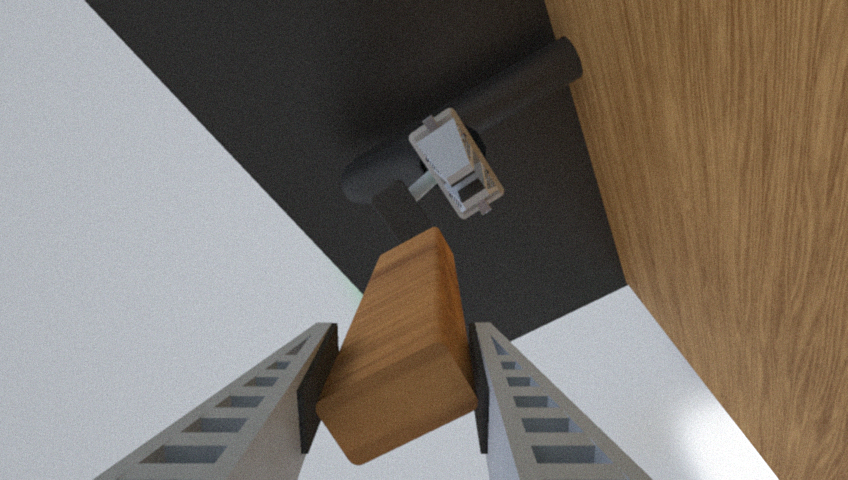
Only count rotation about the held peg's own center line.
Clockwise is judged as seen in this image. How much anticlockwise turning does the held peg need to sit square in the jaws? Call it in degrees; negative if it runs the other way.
-28.8
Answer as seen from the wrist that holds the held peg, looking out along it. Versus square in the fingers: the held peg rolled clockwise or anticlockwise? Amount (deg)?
Anticlockwise, 28.8°
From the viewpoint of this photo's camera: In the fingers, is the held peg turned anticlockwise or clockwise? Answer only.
Anticlockwise
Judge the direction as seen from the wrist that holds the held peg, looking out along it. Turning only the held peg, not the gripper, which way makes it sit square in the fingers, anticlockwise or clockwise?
Clockwise
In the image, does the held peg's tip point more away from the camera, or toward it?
Away
